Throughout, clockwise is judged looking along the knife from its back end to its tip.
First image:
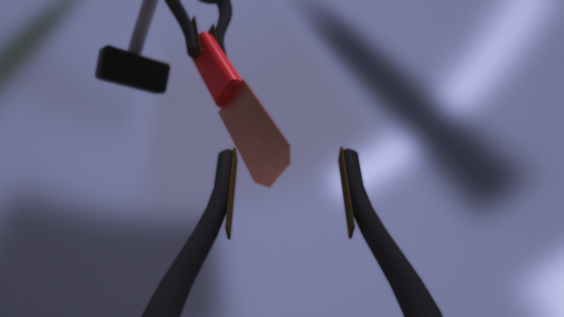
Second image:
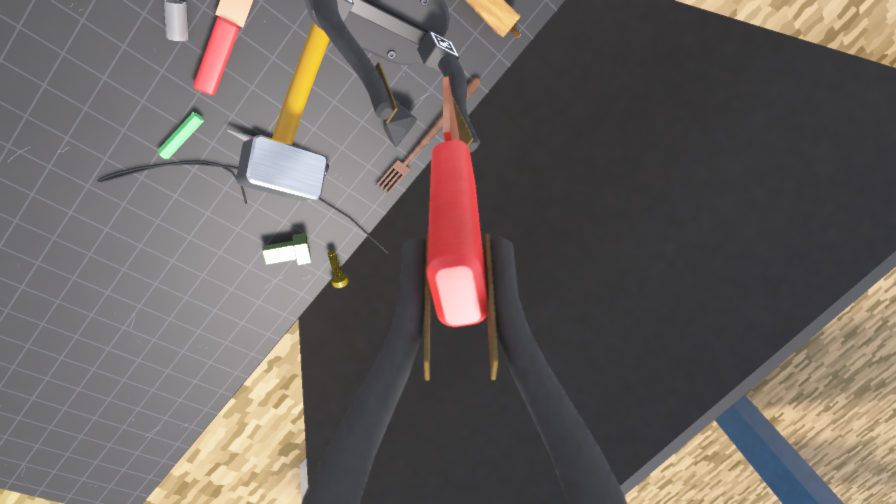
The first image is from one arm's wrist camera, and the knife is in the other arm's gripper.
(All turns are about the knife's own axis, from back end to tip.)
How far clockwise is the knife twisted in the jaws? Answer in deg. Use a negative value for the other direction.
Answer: -10
